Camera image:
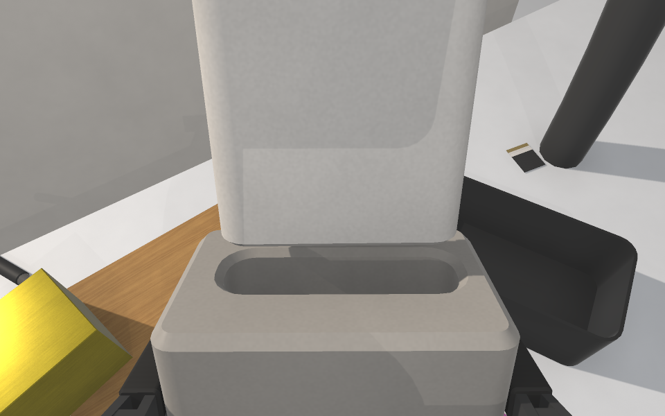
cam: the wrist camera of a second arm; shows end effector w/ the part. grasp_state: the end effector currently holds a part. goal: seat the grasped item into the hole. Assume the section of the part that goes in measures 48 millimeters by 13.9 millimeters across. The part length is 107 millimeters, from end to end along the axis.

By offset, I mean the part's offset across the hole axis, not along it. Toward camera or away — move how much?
3.5 mm toward the camera.

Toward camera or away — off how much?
3.5 mm away from the camera.

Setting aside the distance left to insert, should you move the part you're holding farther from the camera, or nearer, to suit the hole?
Nearer

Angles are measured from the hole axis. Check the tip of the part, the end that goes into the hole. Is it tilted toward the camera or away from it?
Away from it

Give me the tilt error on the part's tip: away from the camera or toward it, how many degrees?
Away from the camera, 2°
